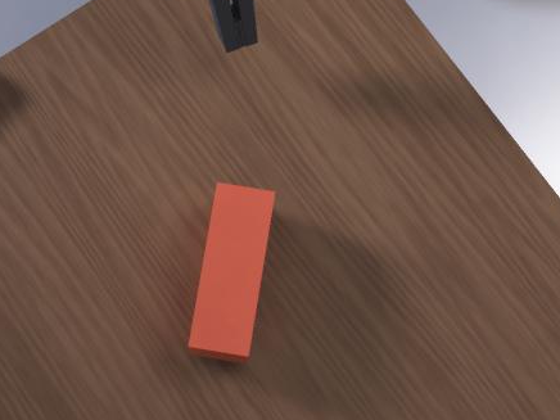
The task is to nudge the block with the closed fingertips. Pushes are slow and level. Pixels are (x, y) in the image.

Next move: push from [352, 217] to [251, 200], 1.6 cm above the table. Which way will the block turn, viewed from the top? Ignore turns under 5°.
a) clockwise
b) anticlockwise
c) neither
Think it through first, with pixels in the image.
In the image, it goes mostly left.
The center of mass is at [232, 274].
The push's line passes above the center of mass.
Pushing left, above the center of mass, turns it counterclockwise.
Answer: b
